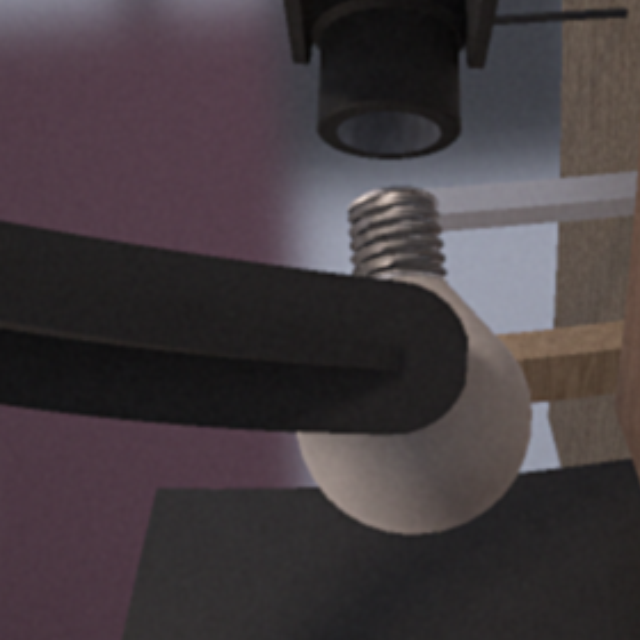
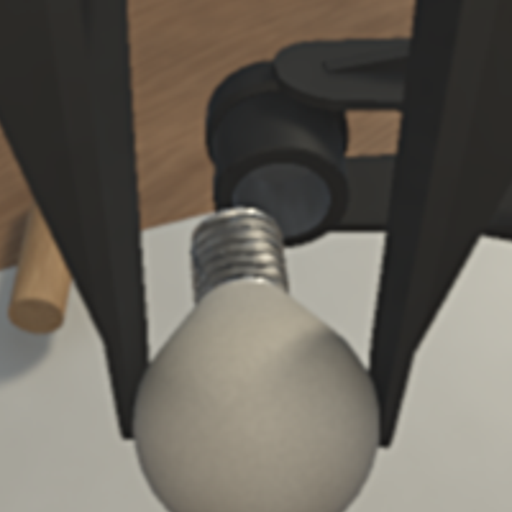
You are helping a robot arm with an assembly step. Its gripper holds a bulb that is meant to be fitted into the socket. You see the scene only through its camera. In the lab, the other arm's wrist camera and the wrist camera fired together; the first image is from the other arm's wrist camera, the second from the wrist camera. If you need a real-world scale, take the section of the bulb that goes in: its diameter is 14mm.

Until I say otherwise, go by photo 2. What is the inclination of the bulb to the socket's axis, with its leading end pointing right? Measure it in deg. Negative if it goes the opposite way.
-4
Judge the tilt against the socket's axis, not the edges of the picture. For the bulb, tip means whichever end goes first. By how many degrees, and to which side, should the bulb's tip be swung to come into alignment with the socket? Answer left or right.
4 degrees, right
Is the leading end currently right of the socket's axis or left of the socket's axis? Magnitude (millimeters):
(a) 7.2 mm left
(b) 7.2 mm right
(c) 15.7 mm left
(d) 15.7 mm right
a
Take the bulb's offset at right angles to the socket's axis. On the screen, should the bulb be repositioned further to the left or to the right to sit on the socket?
It should be repositioned further to the right.
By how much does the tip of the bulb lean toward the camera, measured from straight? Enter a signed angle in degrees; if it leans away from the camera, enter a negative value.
6°
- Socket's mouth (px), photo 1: (388, 133)
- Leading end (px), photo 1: (392, 204)
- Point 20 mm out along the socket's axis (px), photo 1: (387, 267)
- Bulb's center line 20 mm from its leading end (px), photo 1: (405, 332)
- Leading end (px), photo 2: (235, 238)
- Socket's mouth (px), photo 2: (281, 201)
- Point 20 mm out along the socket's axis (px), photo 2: (287, 292)
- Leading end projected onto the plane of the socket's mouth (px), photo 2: (234, 202)
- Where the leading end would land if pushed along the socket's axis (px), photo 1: (392, 152)
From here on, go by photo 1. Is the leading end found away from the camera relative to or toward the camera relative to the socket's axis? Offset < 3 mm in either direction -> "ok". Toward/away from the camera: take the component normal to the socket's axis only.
Away
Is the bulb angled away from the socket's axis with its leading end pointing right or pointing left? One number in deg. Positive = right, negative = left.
-6
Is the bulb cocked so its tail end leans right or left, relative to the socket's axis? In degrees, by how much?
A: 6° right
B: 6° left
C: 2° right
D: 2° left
A
